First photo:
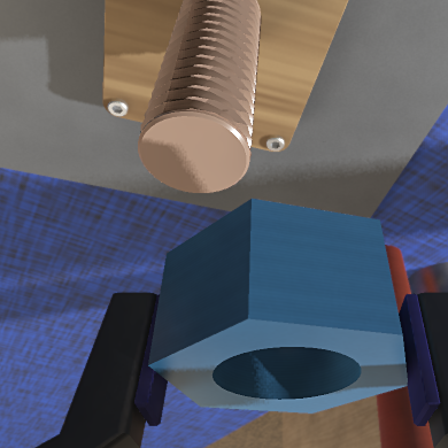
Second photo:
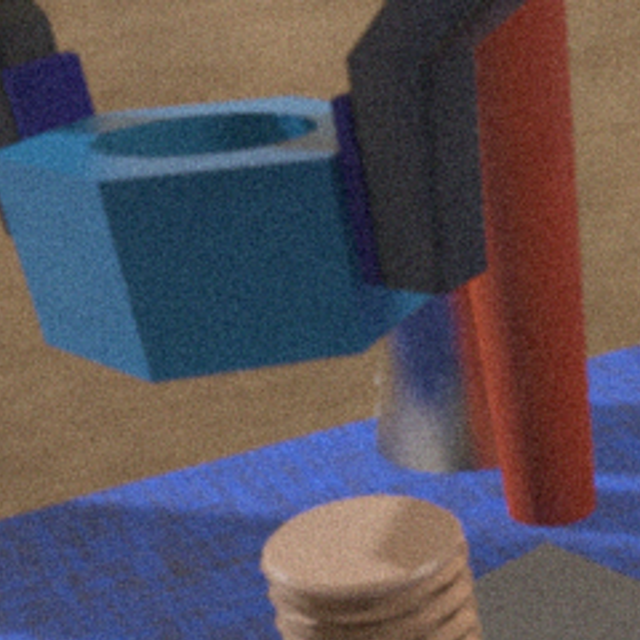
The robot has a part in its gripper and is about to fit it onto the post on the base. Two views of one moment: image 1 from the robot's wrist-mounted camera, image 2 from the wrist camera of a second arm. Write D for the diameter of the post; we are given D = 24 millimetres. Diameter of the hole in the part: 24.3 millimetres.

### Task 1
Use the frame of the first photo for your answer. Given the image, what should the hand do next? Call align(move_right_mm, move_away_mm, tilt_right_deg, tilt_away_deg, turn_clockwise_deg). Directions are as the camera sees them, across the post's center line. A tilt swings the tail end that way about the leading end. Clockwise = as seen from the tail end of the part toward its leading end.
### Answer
align(-19.9, -7.3, -2, -2, 0)
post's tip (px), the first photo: (193, 157)
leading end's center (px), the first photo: (284, 267)
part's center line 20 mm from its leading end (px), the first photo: (287, 373)
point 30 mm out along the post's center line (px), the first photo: (168, 284)
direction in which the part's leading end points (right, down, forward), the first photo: [-0.03, -0.75, 0.66]
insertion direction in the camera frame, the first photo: [0.00, -0.72, 0.69]
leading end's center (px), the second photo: (248, 319)
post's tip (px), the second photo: (363, 537)
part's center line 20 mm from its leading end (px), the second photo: (206, 137)
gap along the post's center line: 20.3 mm
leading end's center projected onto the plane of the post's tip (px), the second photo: (285, 477)
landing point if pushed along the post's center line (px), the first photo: (284, 190)
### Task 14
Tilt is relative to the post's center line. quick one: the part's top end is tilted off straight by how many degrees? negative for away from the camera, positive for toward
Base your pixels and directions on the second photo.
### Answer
-2.9°
